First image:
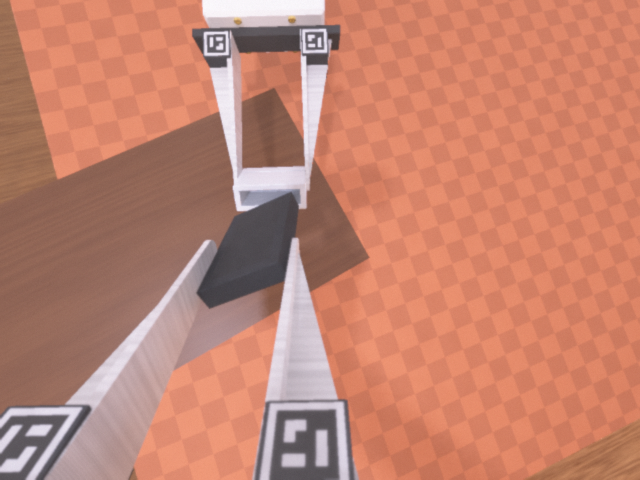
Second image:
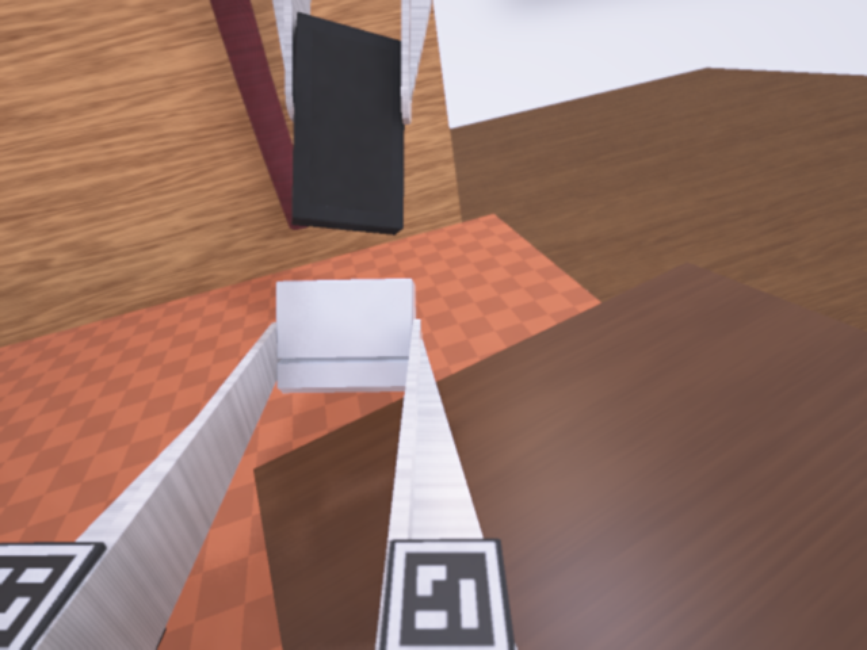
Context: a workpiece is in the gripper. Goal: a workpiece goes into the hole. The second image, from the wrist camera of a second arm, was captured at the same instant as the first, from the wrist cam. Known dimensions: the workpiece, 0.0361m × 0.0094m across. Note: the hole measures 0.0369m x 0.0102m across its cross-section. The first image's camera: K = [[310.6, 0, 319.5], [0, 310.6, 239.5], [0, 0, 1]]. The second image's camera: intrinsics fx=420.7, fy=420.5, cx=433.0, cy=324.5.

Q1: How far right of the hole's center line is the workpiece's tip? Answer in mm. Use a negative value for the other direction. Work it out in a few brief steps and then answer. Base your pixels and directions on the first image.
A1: Tip at (266, 210), hole at (270, 197)
Gap along the axis ≈ 18.9 mm
Pushed straight in, it lands at (270, 197)
Its miss has a component of 0.2 px left
Scale that way ≈ 1.66 px/mm
Offset = 0.2 / 1.66 = 0.1 mm
Answer: -0.1
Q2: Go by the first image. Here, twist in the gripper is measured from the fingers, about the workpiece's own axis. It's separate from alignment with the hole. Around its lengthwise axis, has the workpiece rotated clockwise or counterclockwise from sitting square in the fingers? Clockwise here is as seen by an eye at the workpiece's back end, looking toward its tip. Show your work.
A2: Across its tip, its midline runs from (262, 204) to (270, 216)
Square in the fingers, that would run from (265, 203) to (267, 217)
So it's rolled about 23° counterclockwise
Answer: counterclockwise
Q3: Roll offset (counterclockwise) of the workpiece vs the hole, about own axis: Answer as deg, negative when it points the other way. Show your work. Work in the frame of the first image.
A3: Across its tip, its midline runs from (262, 204) to (270, 216)
Matched to the hole, that would run from (265, 203) to (267, 217)
So it's rolled about 23° counterclockwise
Answer: +23
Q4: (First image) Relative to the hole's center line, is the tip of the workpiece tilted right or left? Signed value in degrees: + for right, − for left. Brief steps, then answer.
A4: Tip at (266, 210)
50 mm back along its center line: (250, 261)
If it were straight, that would be at (252, 261)
The difference has a component of 2.6 px left
At about 2.4 px/mm, that's 2.6 / 2.4 = 1.1 mm
Its back end leans asin(1.1 / 50) = 1° that way, so its tip points right
Answer: +1
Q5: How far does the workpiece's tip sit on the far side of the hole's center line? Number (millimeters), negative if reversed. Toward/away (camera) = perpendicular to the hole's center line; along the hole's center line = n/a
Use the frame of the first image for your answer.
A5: -0.1
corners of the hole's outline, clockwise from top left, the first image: (238, 191), (299, 188), (300, 204), (241, 206)
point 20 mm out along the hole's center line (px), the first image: (266, 211)
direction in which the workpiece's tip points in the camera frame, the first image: [-0.01, -0.51, 0.86]
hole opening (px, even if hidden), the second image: (349, 283)
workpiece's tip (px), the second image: (348, 227)
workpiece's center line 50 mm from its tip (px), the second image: (350, 82)
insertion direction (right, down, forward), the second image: [0.02, 1.00, -0.03]
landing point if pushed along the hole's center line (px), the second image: (349, 283)
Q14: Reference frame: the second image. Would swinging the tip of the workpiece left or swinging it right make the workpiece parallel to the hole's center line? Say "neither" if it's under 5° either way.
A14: neither
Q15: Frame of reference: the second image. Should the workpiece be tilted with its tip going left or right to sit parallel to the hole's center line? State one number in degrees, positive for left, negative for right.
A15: -1
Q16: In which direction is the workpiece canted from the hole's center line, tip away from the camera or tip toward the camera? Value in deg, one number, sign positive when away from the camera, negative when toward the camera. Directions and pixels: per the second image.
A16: 0
